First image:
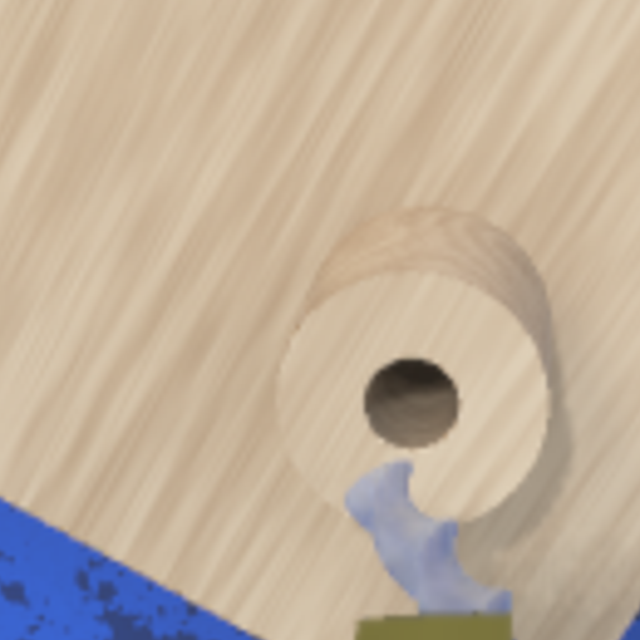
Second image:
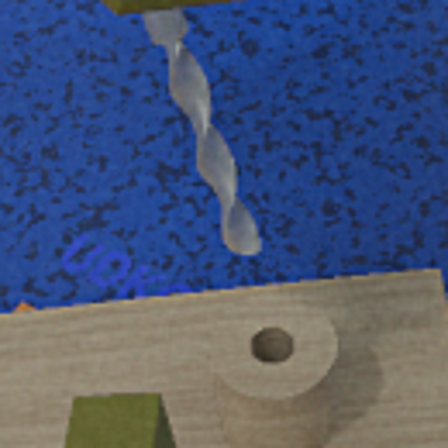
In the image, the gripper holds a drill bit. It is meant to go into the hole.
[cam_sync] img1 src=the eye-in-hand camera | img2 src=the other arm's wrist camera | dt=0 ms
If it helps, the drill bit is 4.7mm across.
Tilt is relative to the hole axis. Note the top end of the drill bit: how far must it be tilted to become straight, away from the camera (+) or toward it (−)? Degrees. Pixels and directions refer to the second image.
-12°
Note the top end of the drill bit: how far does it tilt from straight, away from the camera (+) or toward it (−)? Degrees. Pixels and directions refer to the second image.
12°
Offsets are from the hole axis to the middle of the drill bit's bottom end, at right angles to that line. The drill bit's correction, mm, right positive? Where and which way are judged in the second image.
3 mm
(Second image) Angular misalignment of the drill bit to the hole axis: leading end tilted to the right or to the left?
Right
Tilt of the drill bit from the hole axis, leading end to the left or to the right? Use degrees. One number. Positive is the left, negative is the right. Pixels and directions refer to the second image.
-11
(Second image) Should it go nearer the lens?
No
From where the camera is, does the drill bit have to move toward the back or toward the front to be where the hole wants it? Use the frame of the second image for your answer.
back
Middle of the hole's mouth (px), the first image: (411, 405)
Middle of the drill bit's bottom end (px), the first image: (378, 485)
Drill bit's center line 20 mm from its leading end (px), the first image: (456, 594)
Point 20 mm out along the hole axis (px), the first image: (391, 506)
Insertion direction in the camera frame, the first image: [0.11, -0.42, 0.90]
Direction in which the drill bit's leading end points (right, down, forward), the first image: [-0.17, -0.36, 0.92]
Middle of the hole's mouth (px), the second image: (272, 344)
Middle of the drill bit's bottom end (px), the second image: (245, 249)
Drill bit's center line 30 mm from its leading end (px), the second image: (179, 60)
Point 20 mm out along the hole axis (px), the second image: (265, 259)
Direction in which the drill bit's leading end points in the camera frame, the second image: [0.24, 0.67, 0.70]
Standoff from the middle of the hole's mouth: 25 mm
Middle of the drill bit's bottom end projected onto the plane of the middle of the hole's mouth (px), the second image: (256, 357)
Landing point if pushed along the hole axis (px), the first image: (405, 360)
